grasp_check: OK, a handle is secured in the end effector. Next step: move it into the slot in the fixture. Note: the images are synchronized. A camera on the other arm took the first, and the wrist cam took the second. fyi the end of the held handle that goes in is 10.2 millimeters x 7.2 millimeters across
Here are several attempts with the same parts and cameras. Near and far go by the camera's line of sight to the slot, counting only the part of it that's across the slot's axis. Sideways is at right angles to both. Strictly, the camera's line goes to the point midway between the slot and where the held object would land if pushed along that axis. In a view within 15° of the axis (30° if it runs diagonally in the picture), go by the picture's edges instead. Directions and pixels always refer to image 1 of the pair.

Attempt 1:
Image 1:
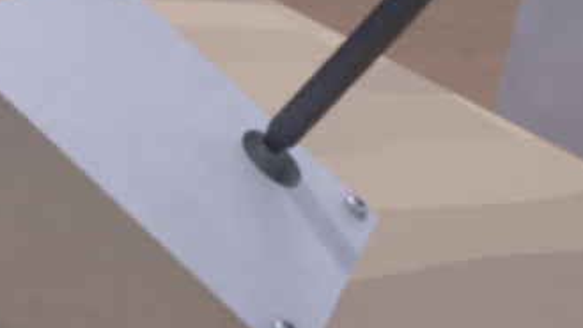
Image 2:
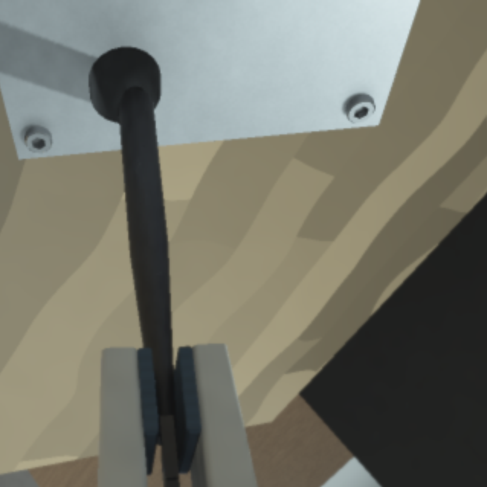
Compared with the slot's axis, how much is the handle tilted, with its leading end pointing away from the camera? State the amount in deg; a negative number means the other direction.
0
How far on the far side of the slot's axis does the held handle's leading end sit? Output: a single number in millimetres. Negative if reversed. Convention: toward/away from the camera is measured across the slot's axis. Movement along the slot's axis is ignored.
2.0
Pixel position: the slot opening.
[272, 158]
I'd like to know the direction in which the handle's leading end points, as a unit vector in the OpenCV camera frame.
[-0.61, 0.69, 0.38]

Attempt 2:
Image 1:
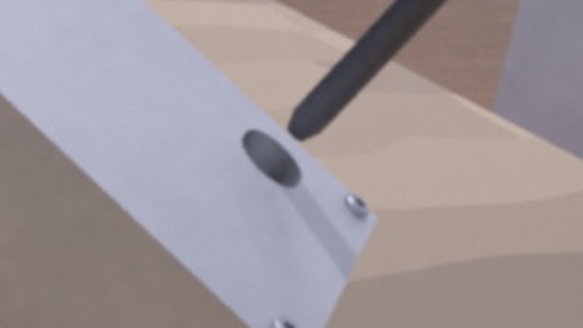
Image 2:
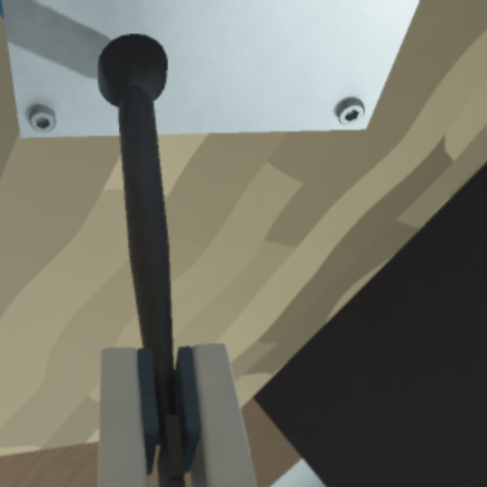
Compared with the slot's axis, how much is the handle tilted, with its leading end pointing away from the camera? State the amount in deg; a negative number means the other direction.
0
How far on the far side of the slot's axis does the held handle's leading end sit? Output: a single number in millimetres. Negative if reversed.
0.0
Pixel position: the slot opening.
[272, 158]
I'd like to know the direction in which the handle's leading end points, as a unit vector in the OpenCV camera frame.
[-0.61, 0.69, 0.38]

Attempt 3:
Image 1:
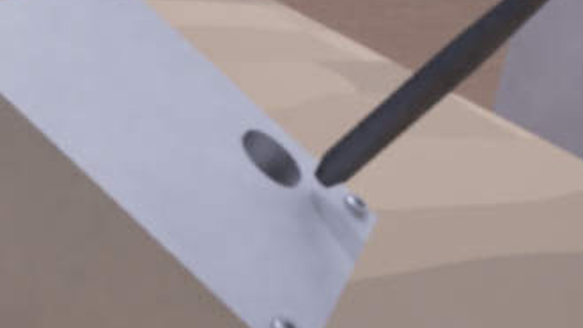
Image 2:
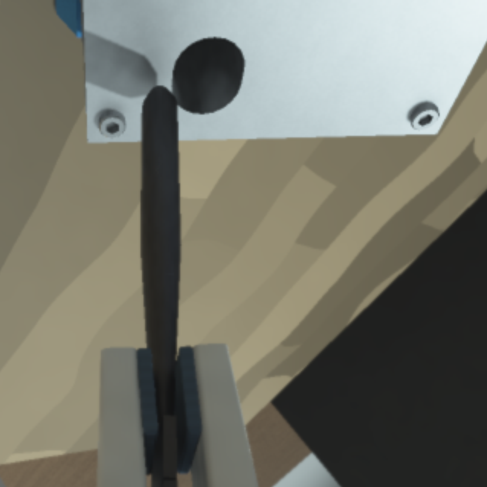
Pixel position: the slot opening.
[272, 158]
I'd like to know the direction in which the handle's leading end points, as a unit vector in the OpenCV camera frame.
[-0.66, 0.64, 0.38]

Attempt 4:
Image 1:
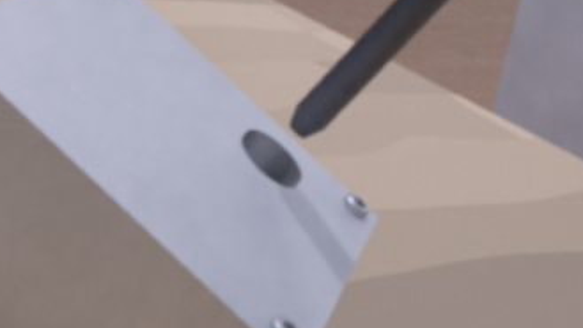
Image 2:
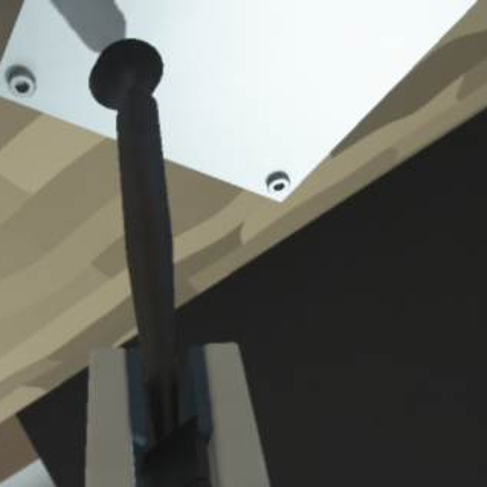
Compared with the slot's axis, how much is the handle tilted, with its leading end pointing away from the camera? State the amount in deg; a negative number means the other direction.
0
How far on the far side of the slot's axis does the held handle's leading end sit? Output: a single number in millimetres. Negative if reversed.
-2.6
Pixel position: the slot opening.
[272, 158]
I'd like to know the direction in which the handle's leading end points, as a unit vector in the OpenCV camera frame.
[-0.61, 0.69, 0.39]
